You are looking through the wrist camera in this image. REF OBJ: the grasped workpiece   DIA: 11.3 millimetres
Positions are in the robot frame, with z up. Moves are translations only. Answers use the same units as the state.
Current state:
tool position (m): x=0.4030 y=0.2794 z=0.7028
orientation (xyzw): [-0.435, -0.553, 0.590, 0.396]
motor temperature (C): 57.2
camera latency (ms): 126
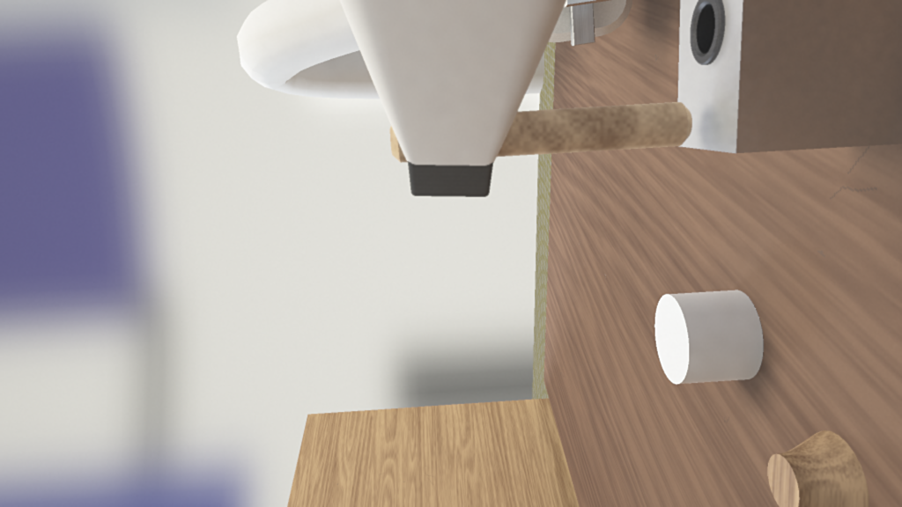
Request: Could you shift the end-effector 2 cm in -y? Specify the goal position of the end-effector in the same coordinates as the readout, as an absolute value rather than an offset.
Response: x=0.4030 y=0.2594 z=0.7028
